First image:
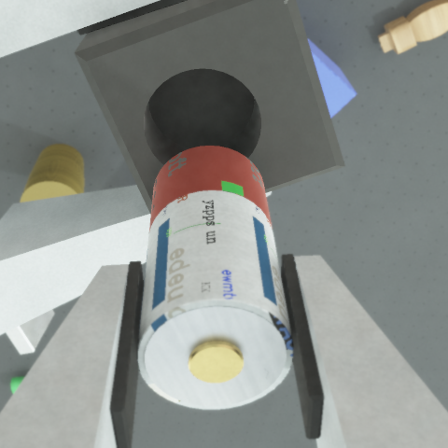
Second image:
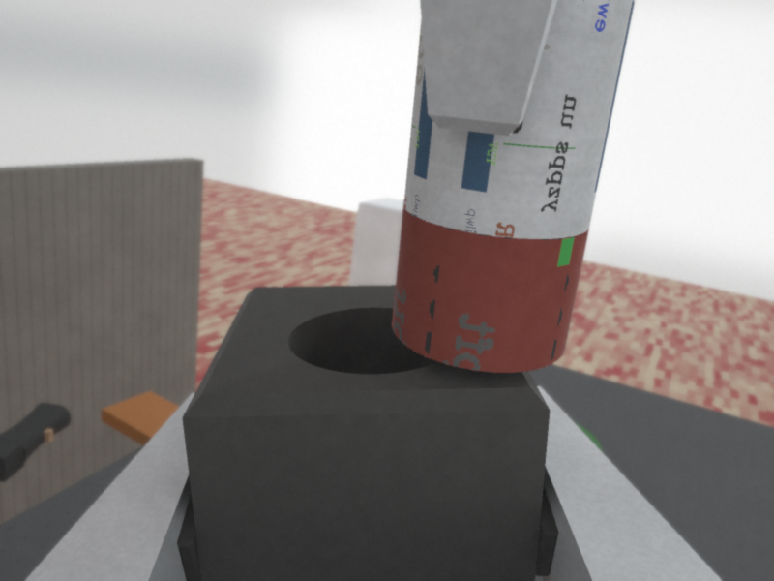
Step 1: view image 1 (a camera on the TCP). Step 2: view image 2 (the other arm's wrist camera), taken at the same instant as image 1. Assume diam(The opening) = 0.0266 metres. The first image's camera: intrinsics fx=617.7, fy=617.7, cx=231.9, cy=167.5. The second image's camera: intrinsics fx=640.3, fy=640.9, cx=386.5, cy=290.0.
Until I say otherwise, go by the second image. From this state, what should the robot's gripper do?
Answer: Tilt the gripped battery's tail end 5° left, pivoting on its tip. Move the gripped battery 16.0 mm left and 2.8 mm away from the camera. Then push it straight in.

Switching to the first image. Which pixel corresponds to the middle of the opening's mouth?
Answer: (202, 125)

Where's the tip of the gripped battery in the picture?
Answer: (209, 193)

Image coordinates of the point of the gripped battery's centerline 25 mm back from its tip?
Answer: (211, 261)

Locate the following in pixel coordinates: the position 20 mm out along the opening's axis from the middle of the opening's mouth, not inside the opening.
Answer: (204, 163)

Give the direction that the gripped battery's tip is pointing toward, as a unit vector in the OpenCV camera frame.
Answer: [-0.05, -0.51, 0.86]

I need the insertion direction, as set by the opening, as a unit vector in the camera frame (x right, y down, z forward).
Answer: [-0.06, -0.43, 0.90]

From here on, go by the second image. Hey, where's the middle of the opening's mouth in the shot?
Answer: (373, 336)

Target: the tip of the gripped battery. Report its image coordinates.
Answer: (477, 333)

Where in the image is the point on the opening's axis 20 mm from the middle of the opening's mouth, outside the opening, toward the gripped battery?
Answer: (371, 211)

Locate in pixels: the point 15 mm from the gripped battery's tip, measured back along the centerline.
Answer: (491, 238)

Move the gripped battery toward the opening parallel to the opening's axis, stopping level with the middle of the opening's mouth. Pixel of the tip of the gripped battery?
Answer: (476, 345)

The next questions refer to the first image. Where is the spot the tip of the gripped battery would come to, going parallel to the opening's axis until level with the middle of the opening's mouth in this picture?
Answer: (208, 189)

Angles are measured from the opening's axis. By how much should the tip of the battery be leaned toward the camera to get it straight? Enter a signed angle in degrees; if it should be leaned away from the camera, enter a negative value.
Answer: -5°

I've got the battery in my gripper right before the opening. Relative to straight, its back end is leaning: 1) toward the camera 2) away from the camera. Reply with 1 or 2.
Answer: 2
